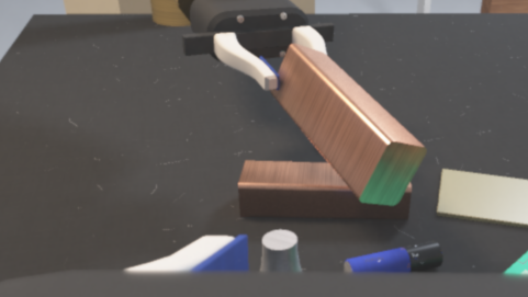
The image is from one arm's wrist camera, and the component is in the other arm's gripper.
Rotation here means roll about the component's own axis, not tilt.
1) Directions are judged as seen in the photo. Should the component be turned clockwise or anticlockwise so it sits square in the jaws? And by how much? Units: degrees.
Anticlockwise, 22°
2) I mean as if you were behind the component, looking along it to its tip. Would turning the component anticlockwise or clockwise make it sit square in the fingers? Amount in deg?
Clockwise, 22°
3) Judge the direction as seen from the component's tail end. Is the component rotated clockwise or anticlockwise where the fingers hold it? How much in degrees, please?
Anticlockwise, 22°
